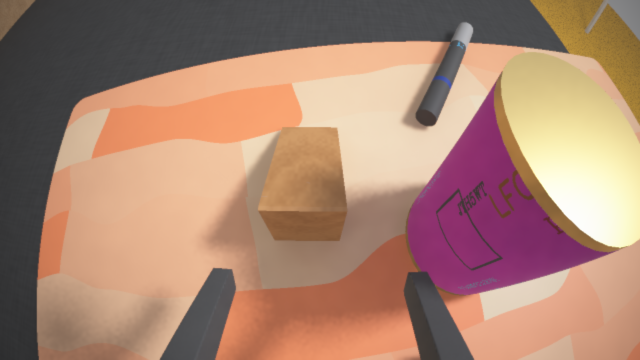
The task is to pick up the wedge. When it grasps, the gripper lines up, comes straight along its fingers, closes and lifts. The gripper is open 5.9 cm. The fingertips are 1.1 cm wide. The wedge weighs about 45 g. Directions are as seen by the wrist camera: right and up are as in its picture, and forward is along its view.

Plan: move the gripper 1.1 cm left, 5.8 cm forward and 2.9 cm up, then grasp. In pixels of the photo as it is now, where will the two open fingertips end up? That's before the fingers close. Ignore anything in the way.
(242, 188) and (354, 190)

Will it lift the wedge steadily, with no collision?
Yes.

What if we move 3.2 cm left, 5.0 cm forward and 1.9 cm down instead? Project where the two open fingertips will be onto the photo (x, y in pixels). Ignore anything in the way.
(204, 278) and (314, 285)

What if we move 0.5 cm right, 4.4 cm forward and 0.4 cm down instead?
(268, 257) and (389, 259)

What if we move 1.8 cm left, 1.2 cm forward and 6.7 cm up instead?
(199, 95) and (349, 93)
